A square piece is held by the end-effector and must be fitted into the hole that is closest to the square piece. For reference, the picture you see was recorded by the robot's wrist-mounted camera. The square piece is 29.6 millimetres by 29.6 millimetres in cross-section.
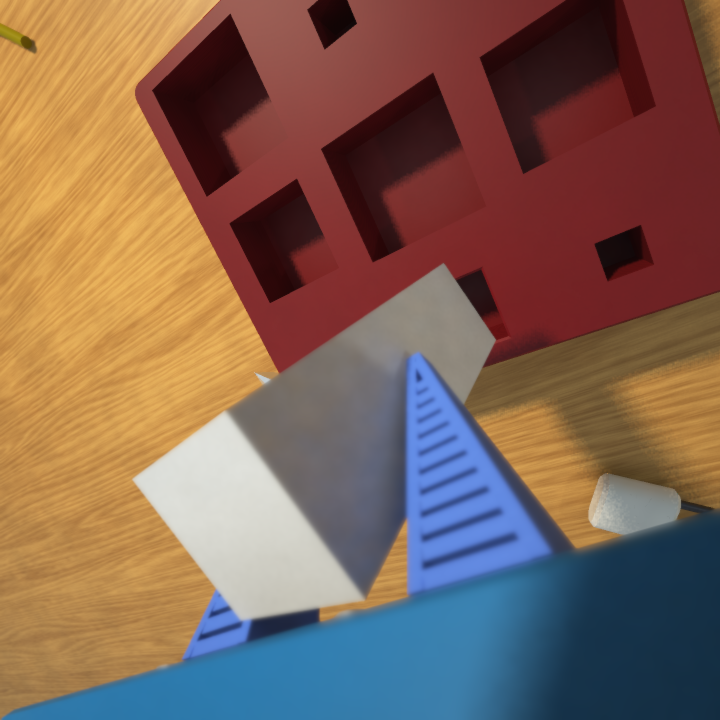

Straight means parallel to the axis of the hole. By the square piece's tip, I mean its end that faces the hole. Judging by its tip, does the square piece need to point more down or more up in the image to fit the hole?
down
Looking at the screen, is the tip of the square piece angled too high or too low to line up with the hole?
Too high
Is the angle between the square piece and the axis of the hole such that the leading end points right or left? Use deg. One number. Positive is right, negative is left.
6
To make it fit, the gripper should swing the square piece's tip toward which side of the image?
Left
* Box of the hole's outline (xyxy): [414, 269, 508, 359]
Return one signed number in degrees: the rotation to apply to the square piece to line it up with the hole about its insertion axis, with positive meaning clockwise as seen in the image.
11
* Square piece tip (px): (433, 324)
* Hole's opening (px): (460, 317)
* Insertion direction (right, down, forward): [0.34, -0.33, 0.88]
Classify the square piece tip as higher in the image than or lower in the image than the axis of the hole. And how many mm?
8.1 mm higher
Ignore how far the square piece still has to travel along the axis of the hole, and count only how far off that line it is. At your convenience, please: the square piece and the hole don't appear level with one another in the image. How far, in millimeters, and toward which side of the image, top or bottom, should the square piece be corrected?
Toward the bottom, 8.1 mm
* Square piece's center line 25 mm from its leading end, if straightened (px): (416, 347)
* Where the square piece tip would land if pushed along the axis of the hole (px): (452, 298)
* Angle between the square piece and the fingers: 32 degrees
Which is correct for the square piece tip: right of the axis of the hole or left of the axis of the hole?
Left
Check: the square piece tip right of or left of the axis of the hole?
Left
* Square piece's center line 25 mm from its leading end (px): (407, 351)
